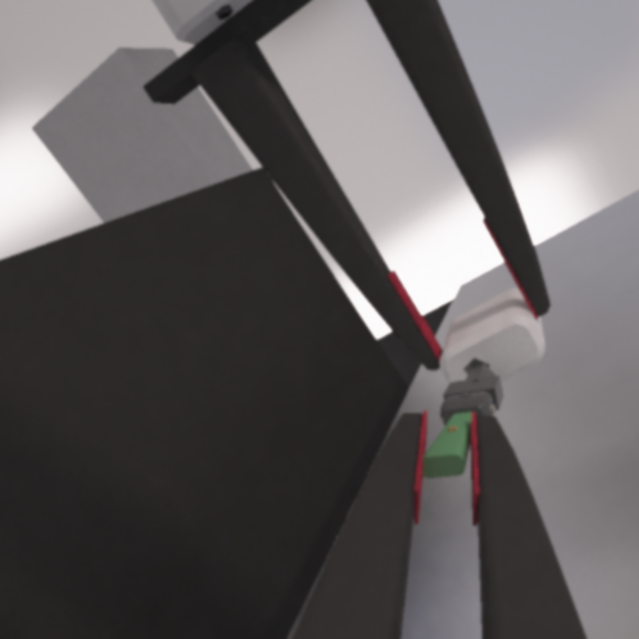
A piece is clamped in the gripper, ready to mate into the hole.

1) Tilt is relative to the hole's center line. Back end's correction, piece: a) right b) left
a
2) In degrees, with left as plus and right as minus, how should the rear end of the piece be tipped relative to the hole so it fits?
-7°
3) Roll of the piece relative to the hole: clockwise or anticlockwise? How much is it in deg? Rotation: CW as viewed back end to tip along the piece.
Clockwise, 18°
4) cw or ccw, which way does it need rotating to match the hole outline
ccw
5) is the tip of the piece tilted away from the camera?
yes
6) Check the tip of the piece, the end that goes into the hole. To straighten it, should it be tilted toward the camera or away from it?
Toward the camera
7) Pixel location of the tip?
[482, 375]
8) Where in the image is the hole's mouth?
[477, 370]
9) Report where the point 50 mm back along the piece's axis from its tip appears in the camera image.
[454, 438]
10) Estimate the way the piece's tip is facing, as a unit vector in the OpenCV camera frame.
[0.21, -0.36, 0.91]
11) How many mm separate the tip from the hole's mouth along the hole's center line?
4.1 mm
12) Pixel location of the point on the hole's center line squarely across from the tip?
[476, 375]
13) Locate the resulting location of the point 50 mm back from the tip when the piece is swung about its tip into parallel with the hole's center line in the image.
[475, 448]
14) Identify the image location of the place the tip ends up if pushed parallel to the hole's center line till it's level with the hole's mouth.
[483, 371]
